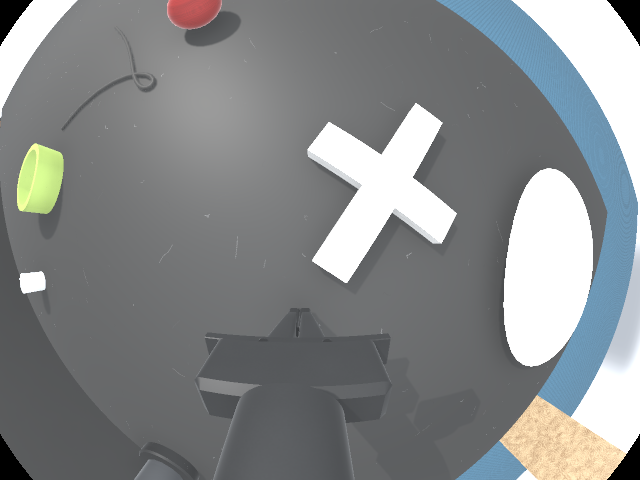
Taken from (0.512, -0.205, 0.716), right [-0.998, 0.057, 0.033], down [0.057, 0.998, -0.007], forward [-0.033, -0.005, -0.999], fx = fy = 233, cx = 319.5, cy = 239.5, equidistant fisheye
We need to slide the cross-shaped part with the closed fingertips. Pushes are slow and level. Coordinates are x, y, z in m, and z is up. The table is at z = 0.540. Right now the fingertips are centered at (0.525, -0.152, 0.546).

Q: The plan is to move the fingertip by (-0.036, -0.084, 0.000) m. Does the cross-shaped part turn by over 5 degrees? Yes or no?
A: Yes
